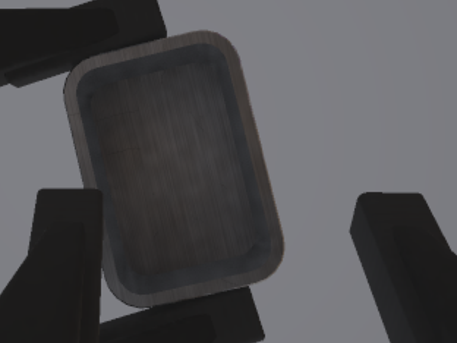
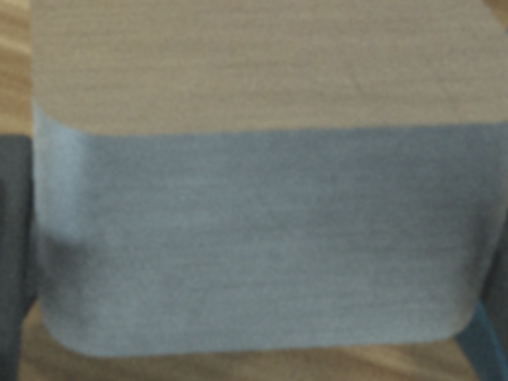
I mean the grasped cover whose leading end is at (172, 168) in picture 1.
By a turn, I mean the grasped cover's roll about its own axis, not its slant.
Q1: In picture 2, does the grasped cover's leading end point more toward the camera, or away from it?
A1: away
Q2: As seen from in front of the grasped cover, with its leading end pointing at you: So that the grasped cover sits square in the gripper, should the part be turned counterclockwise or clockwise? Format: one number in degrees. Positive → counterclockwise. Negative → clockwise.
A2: 4
